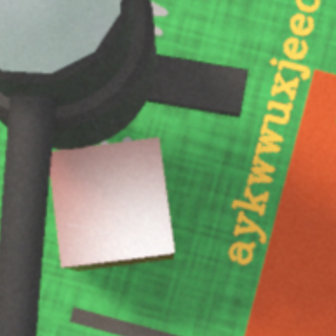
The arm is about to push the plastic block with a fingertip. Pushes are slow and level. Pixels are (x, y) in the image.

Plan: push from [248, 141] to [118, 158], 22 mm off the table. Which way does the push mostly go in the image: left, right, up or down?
left

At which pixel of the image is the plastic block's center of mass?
[115, 209]

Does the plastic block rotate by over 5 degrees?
Yes.
